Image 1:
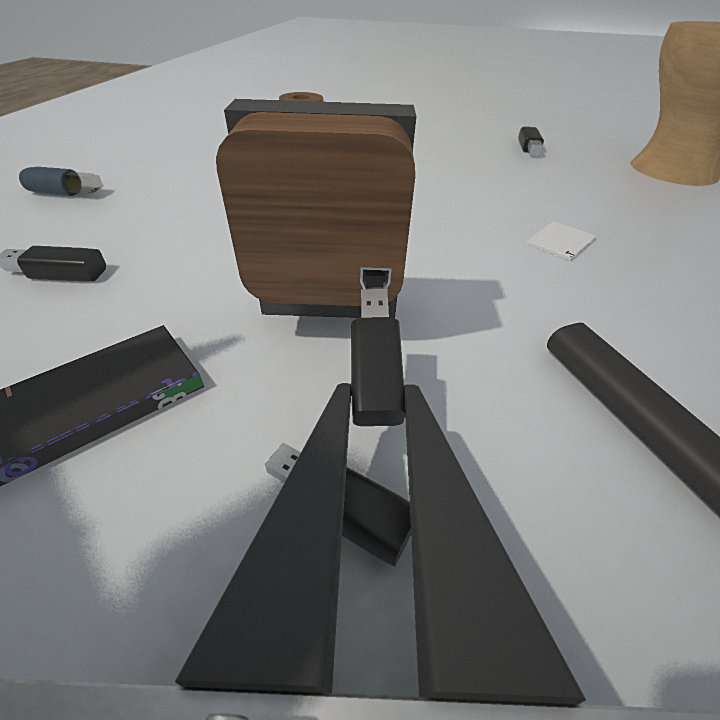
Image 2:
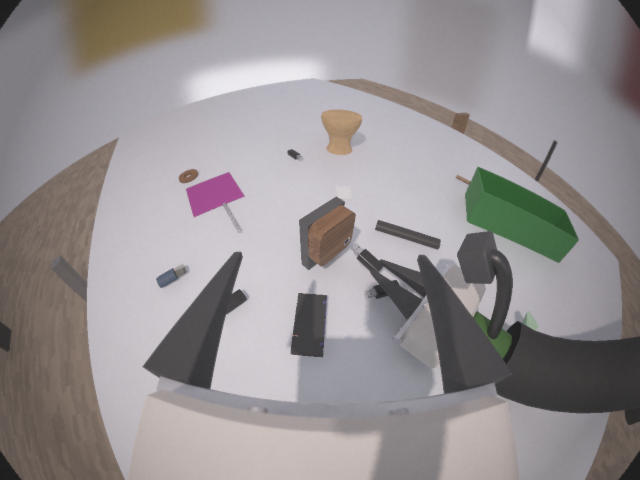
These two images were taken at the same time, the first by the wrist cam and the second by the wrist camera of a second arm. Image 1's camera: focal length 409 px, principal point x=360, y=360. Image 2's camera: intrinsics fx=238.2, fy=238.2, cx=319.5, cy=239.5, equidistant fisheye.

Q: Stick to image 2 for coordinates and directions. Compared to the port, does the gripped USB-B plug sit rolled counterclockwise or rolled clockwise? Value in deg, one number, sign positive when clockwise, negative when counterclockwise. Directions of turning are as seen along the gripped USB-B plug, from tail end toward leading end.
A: -2
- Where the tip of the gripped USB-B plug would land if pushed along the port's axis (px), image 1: x=374, y=279
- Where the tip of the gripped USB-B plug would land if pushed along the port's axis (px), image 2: x=346, y=241
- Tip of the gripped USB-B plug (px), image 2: x=353, y=246
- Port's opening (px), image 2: x=346, y=241
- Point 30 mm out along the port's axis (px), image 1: x=375, y=340
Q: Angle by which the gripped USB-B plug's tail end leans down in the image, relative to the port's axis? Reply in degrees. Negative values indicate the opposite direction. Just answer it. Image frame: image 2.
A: 6
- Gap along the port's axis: 9.6 mm
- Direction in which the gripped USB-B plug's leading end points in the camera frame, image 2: [-0.71, -0.66, 0.24]
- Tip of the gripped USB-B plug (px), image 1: x=373, y=296
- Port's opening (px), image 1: x=375, y=280
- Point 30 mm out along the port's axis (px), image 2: x=367, y=256
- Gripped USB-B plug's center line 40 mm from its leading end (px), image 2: x=379, y=269
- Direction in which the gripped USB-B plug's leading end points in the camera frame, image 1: [-0.01, -0.86, 0.52]
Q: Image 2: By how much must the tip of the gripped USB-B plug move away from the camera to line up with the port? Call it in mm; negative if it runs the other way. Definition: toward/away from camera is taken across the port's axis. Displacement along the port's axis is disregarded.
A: 0.6
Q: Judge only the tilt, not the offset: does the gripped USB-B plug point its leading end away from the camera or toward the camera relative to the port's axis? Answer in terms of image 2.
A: Toward
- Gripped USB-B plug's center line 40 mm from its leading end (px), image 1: x=378, y=414
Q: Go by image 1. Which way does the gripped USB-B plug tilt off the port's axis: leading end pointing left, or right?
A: Left
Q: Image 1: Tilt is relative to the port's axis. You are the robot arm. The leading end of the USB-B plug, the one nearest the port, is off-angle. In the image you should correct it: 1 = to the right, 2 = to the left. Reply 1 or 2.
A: 1
